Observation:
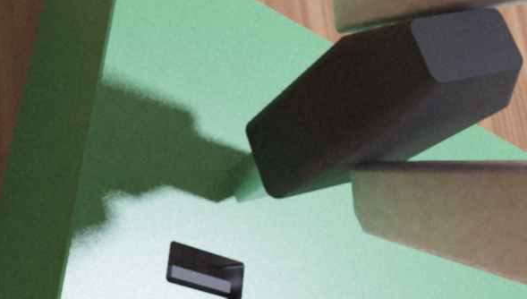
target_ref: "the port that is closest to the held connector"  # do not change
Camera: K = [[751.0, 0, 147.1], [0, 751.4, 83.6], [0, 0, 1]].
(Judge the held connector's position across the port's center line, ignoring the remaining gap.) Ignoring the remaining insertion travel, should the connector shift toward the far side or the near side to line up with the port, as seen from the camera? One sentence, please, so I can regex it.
It should shift toward the near side.

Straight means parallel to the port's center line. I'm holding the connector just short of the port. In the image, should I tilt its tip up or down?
Up

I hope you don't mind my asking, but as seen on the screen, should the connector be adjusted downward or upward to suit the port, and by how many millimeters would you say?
Downward, 10.5 mm

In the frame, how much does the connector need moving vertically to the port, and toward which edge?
10.5 mm, toward the bottom edge

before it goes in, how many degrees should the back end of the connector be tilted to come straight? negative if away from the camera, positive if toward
-20°

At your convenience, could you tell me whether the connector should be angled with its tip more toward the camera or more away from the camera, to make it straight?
Toward

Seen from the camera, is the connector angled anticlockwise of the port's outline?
Yes

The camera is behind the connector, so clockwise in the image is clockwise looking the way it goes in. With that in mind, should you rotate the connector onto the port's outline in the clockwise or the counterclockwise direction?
Rotate it in the clockwise direction.

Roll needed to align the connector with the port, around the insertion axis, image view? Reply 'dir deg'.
cw 24
